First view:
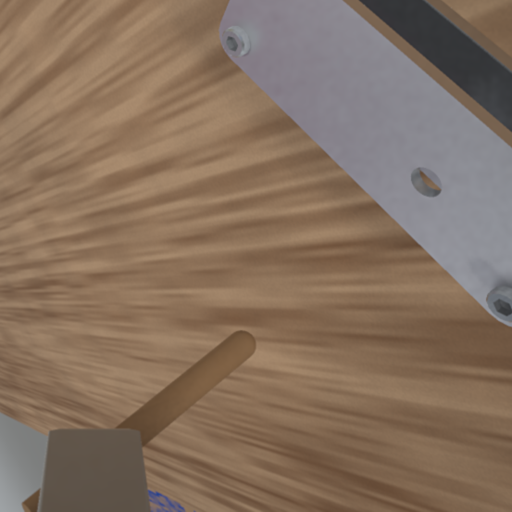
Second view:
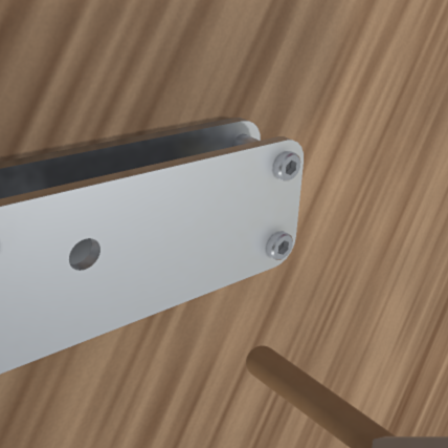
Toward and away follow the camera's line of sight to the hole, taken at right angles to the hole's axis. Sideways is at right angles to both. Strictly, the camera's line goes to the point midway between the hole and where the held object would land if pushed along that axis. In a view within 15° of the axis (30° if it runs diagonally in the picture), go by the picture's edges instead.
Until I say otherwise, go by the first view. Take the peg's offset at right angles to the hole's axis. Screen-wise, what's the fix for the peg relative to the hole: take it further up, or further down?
Take it further up on the screen.
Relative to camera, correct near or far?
Near
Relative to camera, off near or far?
Far
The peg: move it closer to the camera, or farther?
Closer
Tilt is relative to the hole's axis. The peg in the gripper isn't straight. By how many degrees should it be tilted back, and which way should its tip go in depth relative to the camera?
2°, tip toward the camera
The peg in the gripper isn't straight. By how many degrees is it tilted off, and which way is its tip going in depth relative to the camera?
2°, tip away from the camera
